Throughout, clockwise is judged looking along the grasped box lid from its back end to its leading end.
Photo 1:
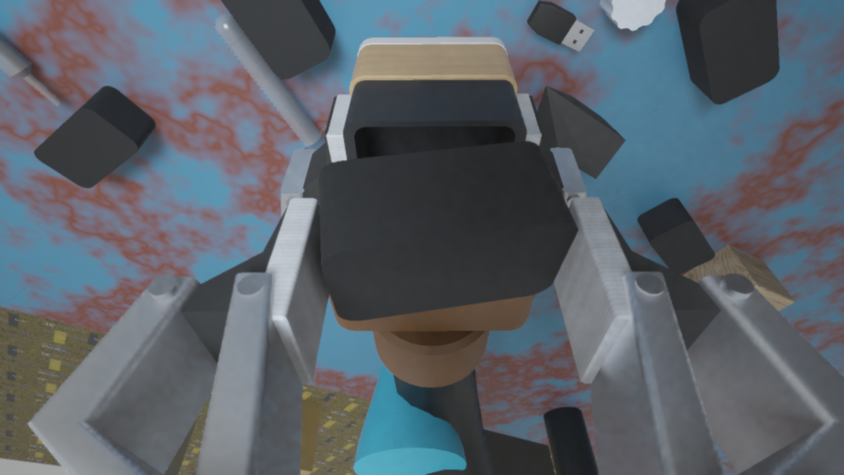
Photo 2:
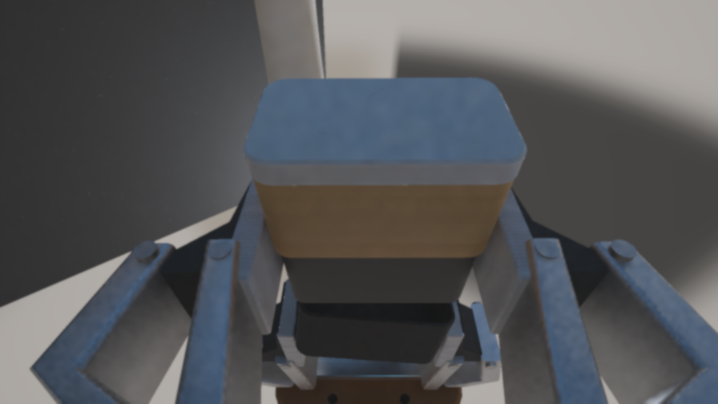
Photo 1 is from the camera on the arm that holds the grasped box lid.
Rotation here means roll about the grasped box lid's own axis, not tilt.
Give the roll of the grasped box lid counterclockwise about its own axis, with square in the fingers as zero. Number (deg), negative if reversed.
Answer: -1
